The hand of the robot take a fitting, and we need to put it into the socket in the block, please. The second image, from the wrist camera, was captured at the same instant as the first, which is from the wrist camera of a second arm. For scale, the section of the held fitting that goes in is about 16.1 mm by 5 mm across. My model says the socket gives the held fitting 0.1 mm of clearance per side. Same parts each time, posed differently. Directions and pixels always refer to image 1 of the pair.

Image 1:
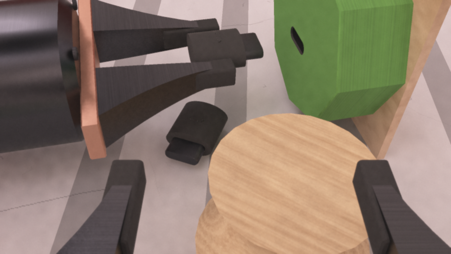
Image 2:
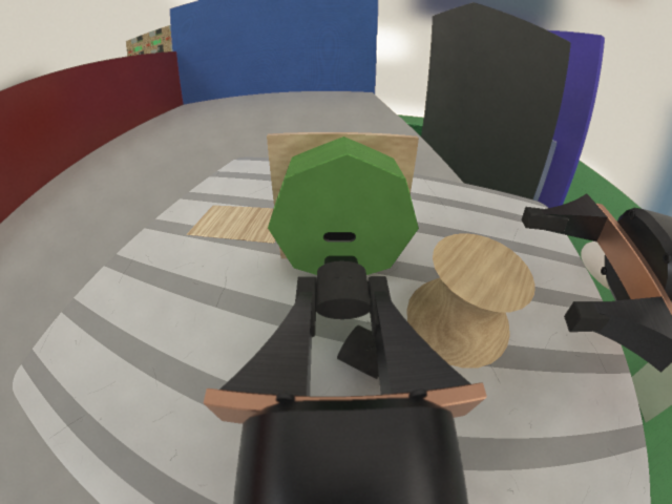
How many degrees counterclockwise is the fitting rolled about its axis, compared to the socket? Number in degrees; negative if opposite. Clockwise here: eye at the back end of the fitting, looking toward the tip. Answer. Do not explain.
0
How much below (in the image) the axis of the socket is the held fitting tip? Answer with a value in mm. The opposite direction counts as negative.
0.0
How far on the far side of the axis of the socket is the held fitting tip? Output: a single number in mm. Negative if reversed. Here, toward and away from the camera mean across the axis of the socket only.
0.0
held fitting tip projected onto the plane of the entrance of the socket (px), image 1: (297, 40)
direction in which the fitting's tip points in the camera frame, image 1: [0.97, -0.15, 0.18]

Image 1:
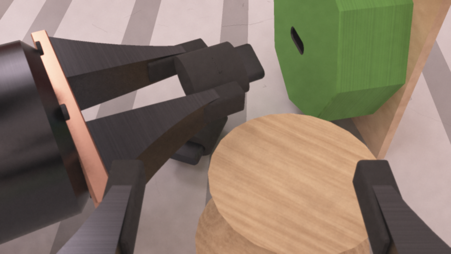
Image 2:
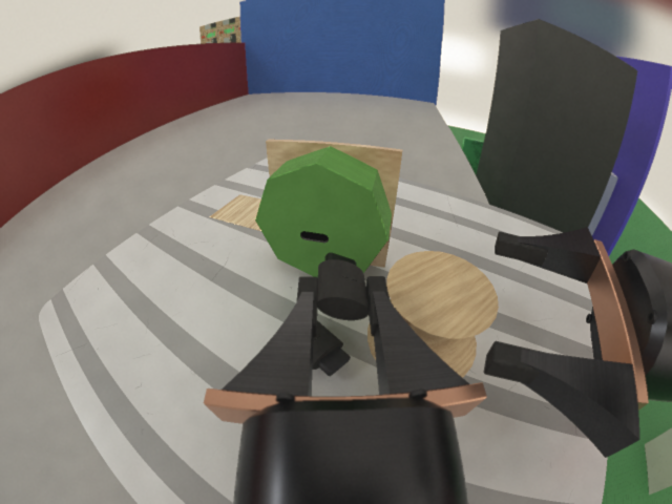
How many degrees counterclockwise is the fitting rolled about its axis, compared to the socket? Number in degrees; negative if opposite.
-23
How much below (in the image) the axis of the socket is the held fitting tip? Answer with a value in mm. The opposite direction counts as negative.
6.3
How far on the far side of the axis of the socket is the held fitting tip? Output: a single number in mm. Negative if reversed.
-22.5
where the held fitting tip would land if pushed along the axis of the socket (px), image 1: (317, 52)
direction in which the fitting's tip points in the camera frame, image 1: [0.89, -0.32, 0.34]

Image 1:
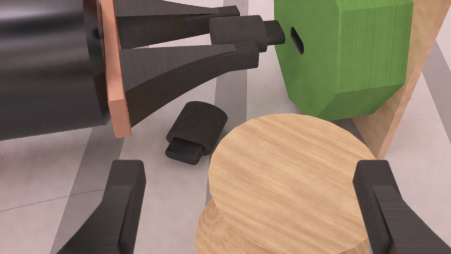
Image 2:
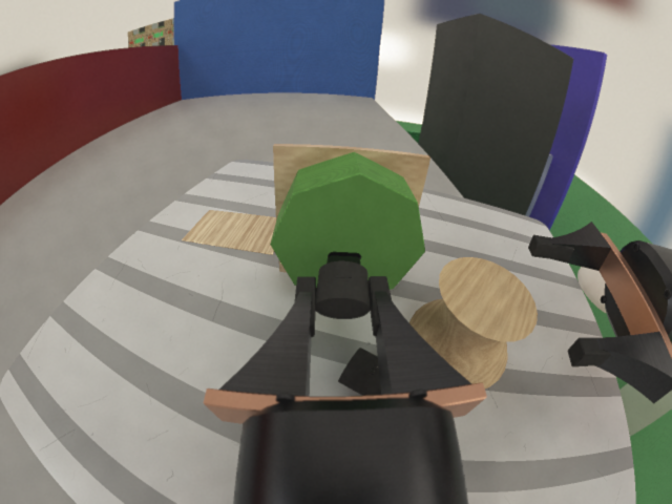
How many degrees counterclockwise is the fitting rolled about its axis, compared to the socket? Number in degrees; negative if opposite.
3
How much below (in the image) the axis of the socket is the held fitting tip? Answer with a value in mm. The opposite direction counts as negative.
-4.6
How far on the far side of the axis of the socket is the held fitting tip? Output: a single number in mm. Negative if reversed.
-1.9
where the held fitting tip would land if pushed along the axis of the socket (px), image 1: (297, 29)
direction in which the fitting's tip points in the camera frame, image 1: [0.99, -0.10, 0.14]

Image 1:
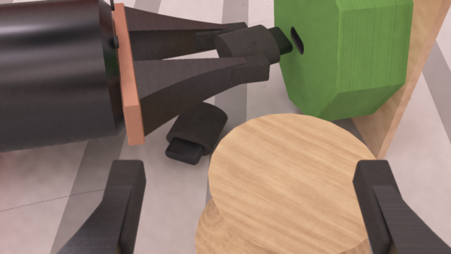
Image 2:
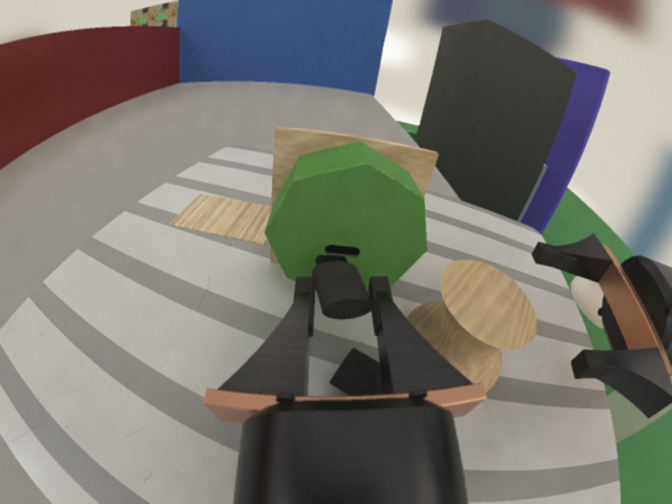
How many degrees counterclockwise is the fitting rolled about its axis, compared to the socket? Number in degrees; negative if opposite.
-8
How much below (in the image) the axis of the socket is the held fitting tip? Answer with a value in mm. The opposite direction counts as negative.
-1.3
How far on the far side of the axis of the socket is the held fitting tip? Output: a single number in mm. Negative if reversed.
5.8
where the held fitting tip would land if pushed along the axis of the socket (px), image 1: (292, 38)
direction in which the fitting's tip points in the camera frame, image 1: [0.89, -0.30, 0.33]

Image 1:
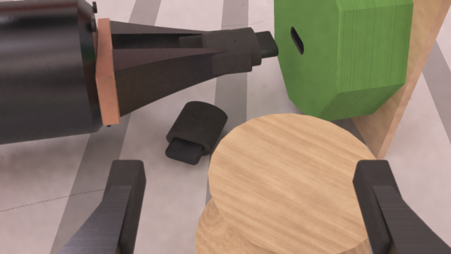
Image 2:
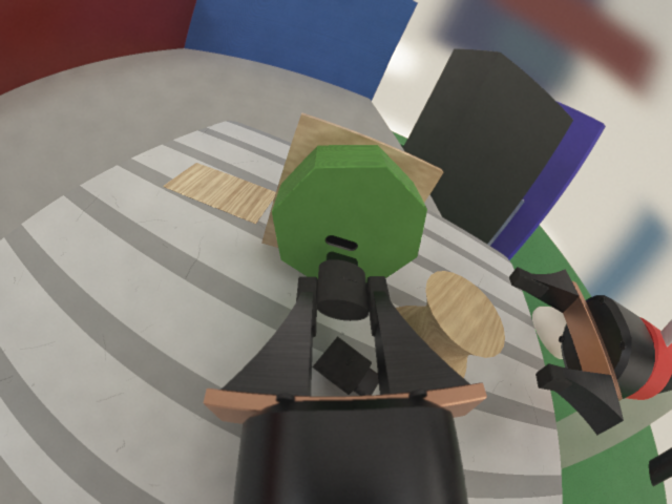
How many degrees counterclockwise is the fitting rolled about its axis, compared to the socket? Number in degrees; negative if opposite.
-1
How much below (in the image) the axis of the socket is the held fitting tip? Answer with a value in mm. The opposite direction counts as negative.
0.0
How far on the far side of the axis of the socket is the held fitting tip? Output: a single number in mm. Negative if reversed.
0.0
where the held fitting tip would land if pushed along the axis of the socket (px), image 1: (297, 40)
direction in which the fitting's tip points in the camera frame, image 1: [0.97, -0.17, 0.15]
